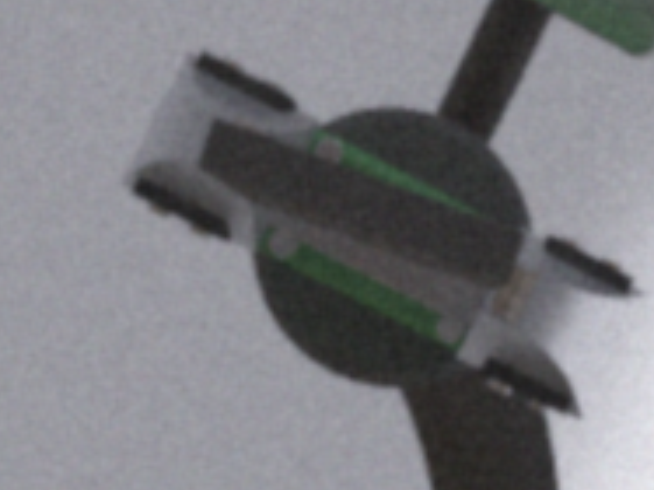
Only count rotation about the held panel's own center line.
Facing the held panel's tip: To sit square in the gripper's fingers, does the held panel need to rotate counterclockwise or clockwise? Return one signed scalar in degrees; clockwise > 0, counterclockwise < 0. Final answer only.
7
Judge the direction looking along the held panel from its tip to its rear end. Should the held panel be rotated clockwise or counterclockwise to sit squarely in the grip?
Clockwise
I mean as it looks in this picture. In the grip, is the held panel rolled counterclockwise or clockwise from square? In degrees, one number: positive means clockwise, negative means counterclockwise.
-7
